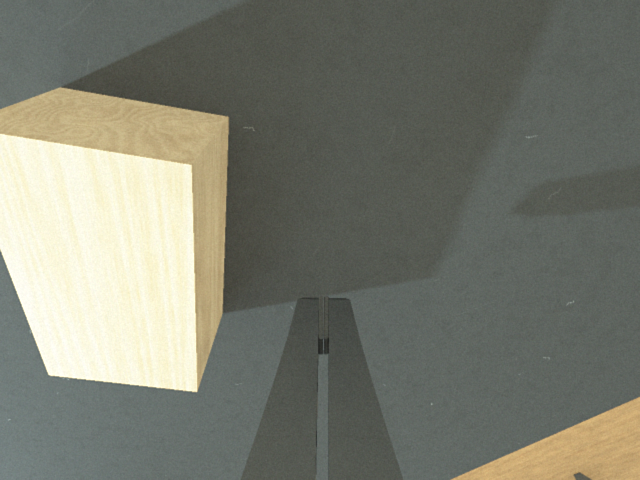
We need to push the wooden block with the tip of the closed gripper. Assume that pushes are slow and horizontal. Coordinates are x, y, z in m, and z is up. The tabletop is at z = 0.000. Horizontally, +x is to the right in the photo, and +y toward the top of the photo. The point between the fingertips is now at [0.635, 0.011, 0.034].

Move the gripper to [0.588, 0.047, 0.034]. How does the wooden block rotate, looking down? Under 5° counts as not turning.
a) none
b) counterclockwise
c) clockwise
b

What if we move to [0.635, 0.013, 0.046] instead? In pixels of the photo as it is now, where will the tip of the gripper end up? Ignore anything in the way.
[324, 326]
